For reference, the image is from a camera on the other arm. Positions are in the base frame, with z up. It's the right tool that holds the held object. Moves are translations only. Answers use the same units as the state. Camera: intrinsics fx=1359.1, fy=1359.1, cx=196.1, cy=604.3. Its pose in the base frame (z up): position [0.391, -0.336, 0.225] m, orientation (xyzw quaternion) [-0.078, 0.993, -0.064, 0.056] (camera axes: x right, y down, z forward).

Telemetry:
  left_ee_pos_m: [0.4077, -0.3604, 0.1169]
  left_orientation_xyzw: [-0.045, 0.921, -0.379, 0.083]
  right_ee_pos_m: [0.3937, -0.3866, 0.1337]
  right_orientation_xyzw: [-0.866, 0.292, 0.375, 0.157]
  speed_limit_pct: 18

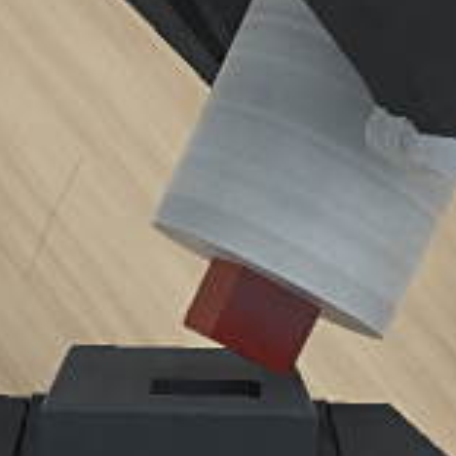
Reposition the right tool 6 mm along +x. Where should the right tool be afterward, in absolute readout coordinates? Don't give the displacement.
[0.3997, -0.3866, 0.1337]
